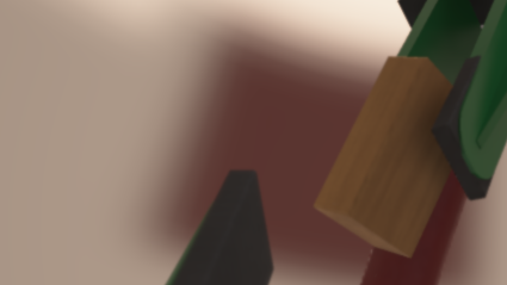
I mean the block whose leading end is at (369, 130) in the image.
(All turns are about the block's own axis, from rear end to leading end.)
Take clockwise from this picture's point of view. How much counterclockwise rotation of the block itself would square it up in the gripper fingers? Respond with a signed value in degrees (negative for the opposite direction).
22.4
